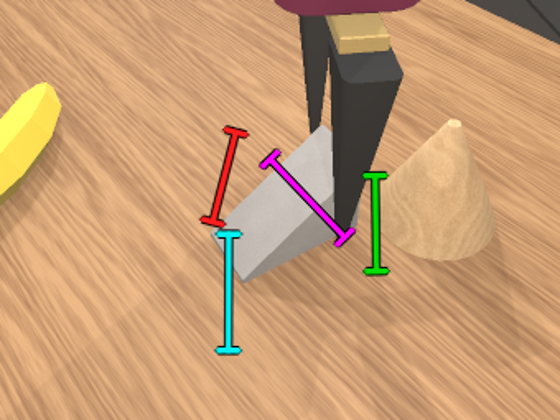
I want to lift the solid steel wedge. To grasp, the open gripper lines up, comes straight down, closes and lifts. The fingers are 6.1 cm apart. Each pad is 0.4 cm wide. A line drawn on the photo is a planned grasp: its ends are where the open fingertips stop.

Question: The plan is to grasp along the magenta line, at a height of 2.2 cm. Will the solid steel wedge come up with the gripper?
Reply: Yes.
